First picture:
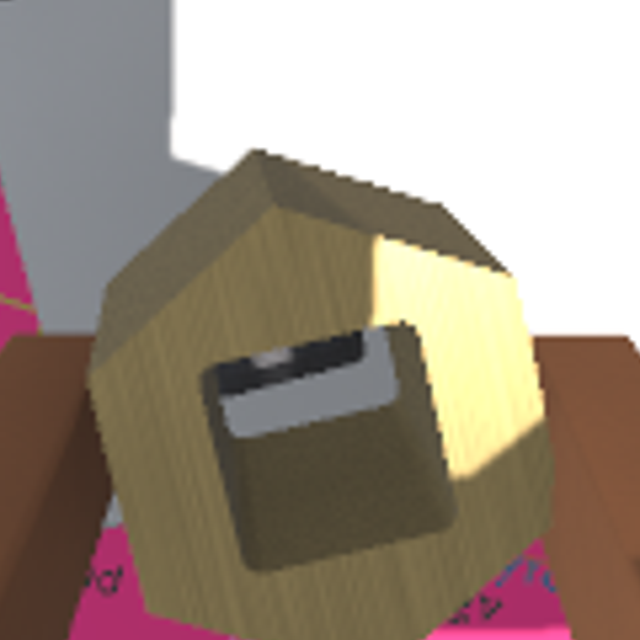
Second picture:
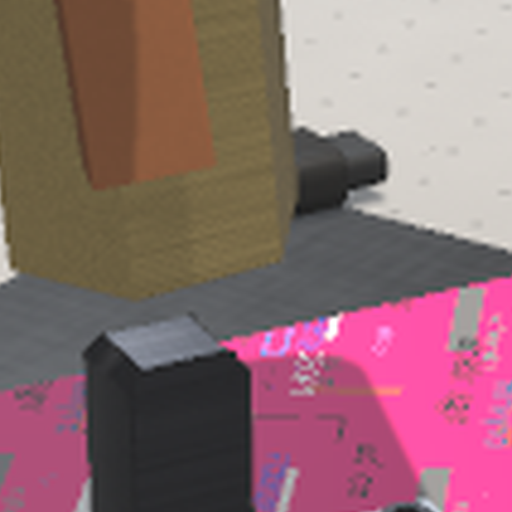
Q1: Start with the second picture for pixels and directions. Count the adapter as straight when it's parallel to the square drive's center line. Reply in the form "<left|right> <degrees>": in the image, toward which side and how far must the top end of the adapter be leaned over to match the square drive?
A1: right 4
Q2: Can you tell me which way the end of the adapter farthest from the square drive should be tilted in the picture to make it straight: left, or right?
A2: Right
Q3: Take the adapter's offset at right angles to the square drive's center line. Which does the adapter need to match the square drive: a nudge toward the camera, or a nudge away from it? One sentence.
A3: It needs a nudge away from the camera.
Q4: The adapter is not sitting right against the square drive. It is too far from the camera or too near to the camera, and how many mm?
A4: Too near to the camera, by 1.4 mm.
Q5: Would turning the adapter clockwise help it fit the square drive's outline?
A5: No.
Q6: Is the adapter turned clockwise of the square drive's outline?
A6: Yes.
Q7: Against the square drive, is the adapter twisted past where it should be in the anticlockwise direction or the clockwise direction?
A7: clockwise
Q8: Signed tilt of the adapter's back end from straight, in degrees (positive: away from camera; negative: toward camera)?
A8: -2°
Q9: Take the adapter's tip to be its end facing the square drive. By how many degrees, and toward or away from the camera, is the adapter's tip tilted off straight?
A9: 2 degrees, away from the camera.
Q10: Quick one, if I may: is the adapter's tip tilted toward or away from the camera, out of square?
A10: Away
